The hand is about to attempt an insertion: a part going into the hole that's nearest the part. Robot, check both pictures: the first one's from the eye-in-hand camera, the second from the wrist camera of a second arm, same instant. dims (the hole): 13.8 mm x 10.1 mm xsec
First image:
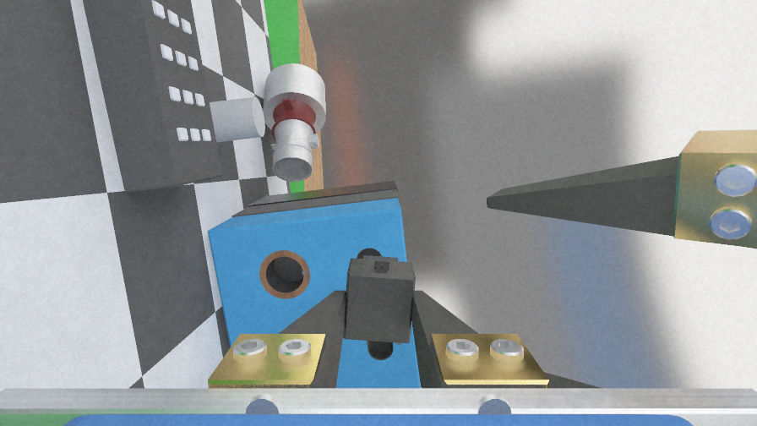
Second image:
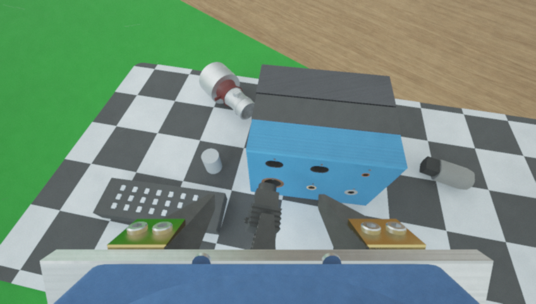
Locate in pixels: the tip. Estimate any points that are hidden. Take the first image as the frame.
x=378, y=273
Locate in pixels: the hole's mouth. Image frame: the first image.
x=370, y=265
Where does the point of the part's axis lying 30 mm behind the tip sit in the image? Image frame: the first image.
x=378, y=305
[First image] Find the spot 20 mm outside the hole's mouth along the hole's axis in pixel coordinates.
x=368, y=281
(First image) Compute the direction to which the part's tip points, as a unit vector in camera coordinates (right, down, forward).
[0.00, -0.18, 0.98]
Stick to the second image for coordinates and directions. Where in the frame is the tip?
x=267, y=185
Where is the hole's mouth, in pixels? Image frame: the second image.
x=274, y=164
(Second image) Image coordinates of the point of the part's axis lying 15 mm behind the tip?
x=265, y=205
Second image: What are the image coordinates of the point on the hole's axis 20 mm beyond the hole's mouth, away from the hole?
x=271, y=187
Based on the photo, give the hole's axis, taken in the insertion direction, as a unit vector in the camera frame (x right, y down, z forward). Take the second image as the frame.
[0.12, -0.84, 0.53]
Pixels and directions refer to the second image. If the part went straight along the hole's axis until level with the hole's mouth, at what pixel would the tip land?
x=270, y=161
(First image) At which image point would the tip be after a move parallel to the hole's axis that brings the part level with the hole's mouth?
x=378, y=257
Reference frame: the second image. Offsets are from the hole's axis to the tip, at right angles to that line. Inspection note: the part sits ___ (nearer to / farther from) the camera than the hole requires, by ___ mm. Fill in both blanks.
Nearer to, 4 mm
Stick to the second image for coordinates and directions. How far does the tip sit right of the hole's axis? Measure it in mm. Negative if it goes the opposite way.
-3
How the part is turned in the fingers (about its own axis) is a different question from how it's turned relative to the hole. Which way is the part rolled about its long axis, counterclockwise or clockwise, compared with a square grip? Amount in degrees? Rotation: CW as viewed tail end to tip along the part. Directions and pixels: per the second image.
Clockwise, 4°
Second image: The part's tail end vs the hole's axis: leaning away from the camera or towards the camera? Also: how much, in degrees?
0°
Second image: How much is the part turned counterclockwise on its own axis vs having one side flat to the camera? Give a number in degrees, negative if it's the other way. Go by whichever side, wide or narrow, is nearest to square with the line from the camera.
-9
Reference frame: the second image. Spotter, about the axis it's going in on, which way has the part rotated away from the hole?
Clockwise
